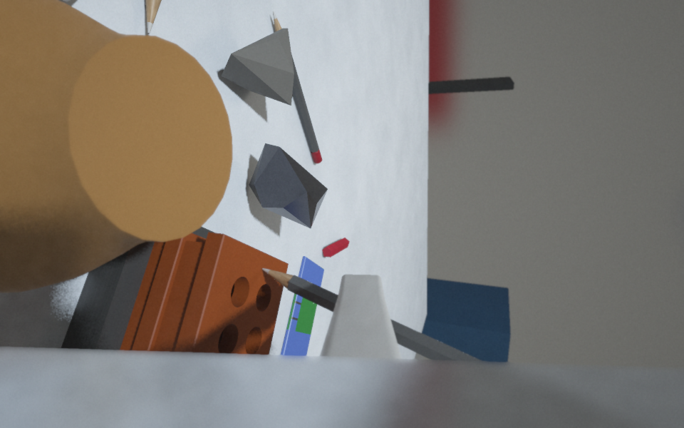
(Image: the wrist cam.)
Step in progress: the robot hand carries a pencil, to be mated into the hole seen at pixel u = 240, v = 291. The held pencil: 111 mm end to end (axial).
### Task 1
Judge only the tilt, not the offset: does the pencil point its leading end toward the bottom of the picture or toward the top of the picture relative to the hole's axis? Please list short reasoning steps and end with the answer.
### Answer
Leading end at (262, 268)
50 mm back along its center line: (369, 319)
If it were straight, that would be at (381, 284)
The difference has a component of 35.9 px toward the bottom of the picture
At about 2.88 px/mm, that's 35.9 / 2.88 = 12.5 mm
Its tail end leans asin(12.5 / 50) = 14° that way, so its leading end points toward the top of the picture
So: up
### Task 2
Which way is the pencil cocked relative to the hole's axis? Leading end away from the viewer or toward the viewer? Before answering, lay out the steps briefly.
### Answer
If it were straight, the pencil would be seen about 58° from end-on
It's seen about 55° from end-on
Its tail end leans 58 - 55 = 3° toward the viewer, so its leading end points away from the viewer
So: away
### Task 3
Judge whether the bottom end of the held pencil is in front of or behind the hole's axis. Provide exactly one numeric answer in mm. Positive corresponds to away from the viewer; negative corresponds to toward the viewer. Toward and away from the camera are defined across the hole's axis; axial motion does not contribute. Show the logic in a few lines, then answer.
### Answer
Leading end at (262, 268), hole at (240, 291)
Gap along the axis ≈ 0.2 mm
Pushed straight in, it lands at (262, 268)
Its miss has a component of 17.0 px away from the viewer
Scale that way ≈ 1.42 px/mm
Offset = 17.0 / 1.42 = 12.0 mm
So: 12.0
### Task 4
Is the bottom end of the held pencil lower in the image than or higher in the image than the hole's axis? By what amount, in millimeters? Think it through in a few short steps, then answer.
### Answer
Leading end at (262, 268), hole at (240, 291)
Gap along the axis ≈ 0.2 mm
Pushed straight in, it lands at (262, 268)
Its miss has a component of 26.0 px toward the top of the picture
Scale that way ≈ 2.61 px/mm
Offset = 26.0 / 2.61 = 10.0 mm
So: 10.0 mm higher
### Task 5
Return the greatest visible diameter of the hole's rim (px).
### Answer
31
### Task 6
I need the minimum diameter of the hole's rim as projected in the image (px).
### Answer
17
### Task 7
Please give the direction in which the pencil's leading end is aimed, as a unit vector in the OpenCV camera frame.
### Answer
[-0.84, -0.29, 0.45]
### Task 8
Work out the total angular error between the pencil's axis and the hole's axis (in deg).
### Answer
15
